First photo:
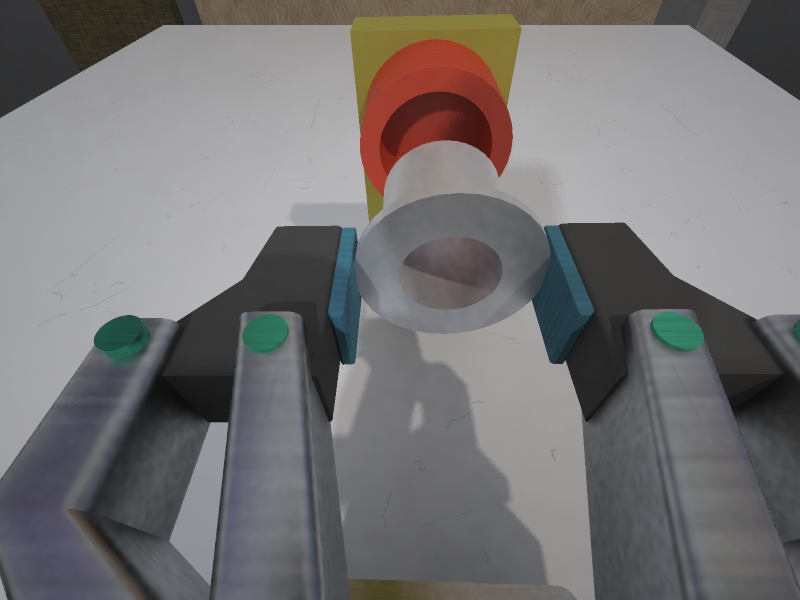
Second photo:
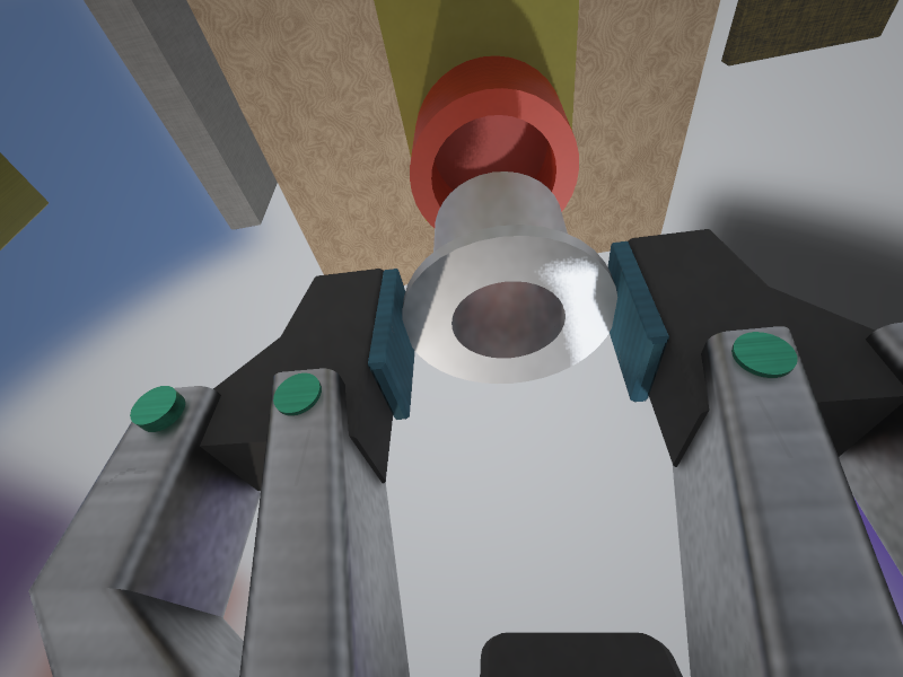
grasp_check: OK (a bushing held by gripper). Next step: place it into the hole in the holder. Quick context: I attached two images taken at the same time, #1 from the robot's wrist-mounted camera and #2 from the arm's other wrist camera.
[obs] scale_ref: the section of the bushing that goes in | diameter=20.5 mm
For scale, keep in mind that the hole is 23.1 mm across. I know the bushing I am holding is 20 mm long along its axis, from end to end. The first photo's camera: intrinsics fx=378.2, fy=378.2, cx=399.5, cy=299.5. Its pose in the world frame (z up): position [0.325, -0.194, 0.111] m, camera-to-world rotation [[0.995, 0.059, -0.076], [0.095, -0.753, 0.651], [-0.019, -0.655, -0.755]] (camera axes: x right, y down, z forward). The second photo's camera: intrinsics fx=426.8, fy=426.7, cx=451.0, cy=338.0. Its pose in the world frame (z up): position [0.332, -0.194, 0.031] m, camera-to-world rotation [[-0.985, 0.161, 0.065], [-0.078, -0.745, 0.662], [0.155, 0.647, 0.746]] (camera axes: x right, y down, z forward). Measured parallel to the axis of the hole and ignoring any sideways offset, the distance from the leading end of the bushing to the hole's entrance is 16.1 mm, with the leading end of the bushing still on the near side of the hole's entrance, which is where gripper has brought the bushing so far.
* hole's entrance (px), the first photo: (435, 151)
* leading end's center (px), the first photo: (441, 196)
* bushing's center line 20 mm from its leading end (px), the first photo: (450, 275)
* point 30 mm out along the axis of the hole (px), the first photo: (445, 247)
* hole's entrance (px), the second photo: (493, 180)
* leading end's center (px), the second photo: (498, 231)
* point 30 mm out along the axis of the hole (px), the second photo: (505, 290)
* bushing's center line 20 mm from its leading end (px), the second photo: (507, 322)
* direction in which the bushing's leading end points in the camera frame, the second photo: [0.01, -0.76, 0.65]
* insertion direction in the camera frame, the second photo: [0.01, -0.76, 0.65]
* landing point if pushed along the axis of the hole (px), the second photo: (492, 180)
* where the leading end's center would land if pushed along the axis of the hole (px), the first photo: (436, 151)
